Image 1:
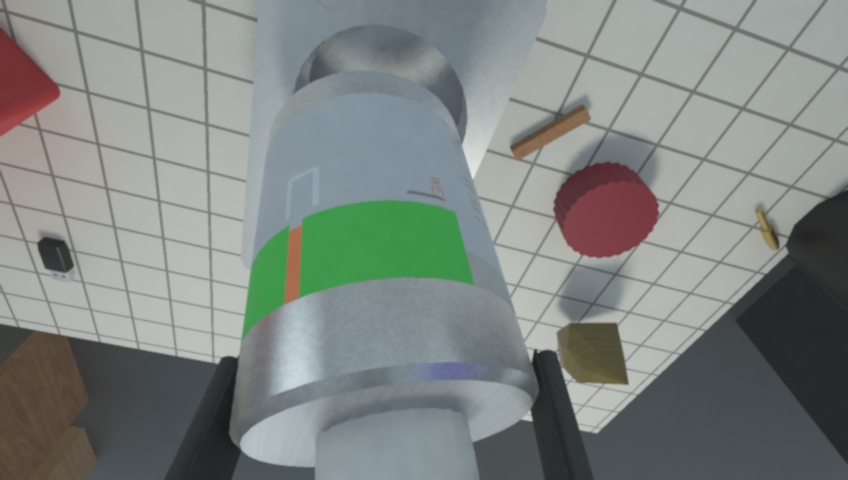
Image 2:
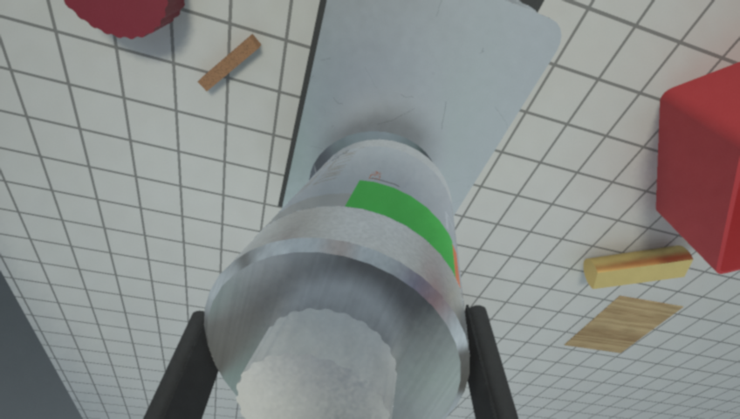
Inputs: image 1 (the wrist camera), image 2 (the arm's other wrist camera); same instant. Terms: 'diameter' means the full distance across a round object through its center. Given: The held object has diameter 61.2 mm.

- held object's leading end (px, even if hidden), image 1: x=366, y=154
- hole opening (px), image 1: x=380, y=121
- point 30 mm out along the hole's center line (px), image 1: x=369, y=157
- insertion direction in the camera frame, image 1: [0.02, -0.60, 0.80]
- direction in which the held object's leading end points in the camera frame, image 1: [-0.15, -0.78, 0.61]
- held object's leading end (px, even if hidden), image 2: x=380, y=207
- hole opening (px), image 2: x=373, y=189
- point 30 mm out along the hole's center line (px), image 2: x=374, y=232
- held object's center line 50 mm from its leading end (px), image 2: x=359, y=271
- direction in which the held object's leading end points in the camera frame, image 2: [0.16, -0.41, 0.90]
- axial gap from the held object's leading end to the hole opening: 18.6 mm
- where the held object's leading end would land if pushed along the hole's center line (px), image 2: x=379, y=182
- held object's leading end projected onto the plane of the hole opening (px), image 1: x=373, y=132

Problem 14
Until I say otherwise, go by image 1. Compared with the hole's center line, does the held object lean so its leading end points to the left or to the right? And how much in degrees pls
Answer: left, 14°

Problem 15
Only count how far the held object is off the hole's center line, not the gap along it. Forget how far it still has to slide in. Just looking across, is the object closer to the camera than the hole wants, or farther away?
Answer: farther away

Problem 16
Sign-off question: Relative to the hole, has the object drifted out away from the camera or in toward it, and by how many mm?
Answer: Out away from the camera, 4.9 mm

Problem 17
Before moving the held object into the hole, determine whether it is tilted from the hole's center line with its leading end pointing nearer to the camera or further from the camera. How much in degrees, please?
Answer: nearer, 11°

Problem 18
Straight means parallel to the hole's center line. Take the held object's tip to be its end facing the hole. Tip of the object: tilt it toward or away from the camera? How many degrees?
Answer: Away, 11°

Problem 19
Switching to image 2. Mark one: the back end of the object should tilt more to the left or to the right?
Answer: right

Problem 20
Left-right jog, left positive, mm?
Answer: 3.0 mm

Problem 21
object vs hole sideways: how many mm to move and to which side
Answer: 3.0 mm, left
